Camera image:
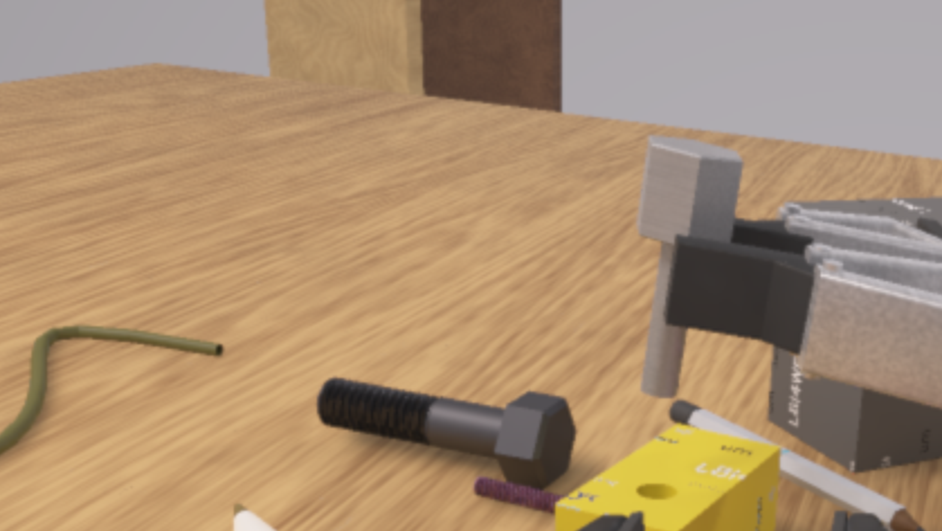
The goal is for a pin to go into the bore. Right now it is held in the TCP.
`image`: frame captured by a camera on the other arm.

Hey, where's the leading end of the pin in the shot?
(658, 391)
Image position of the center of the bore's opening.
(656, 491)
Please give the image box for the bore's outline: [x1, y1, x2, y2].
[635, 483, 677, 499]
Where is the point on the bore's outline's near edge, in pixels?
(656, 499)
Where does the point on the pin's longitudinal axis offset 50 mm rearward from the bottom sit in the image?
(690, 184)
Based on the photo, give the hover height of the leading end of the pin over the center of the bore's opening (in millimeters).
26.3 mm
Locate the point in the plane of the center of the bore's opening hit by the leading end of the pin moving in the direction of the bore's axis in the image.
(654, 491)
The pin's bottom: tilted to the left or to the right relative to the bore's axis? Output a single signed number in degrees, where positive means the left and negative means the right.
6
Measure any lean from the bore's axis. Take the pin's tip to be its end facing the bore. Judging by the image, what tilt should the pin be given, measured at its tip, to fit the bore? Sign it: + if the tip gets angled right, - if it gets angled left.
6°
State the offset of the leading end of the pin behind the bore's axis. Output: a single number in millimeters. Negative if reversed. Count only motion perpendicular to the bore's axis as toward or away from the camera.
-0.3
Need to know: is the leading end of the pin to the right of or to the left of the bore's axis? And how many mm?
Left, 0.5 mm
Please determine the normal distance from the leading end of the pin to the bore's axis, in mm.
0.6 mm
